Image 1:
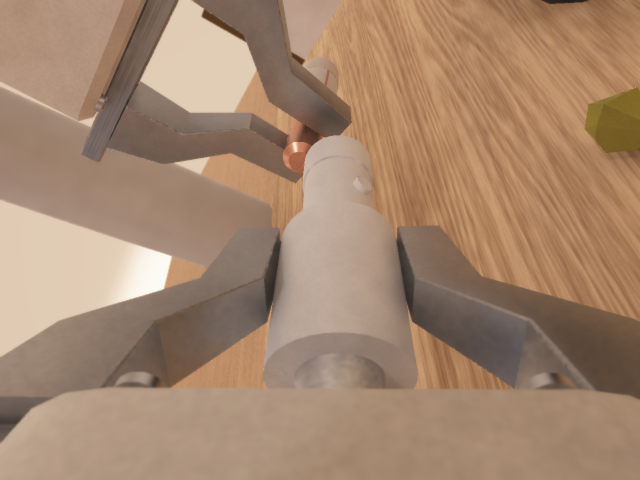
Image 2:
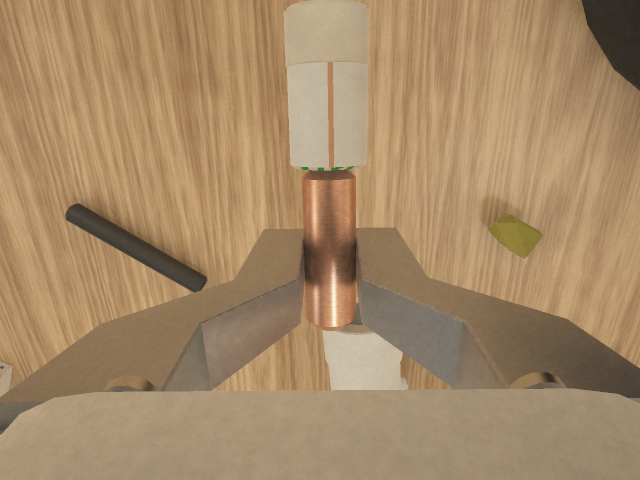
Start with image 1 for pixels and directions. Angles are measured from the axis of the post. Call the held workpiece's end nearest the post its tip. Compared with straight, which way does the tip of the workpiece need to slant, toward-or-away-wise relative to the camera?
Toward the camera
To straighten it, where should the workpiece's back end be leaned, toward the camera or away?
It should be leaned away from the camera.
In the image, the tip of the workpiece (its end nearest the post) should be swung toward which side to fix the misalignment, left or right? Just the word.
right
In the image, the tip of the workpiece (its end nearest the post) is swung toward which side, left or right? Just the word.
left
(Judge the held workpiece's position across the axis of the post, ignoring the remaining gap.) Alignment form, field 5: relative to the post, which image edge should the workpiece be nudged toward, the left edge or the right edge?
Left edge
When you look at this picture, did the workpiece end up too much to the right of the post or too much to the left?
right
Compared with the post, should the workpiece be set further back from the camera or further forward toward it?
Further back
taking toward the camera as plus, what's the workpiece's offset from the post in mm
+2 mm
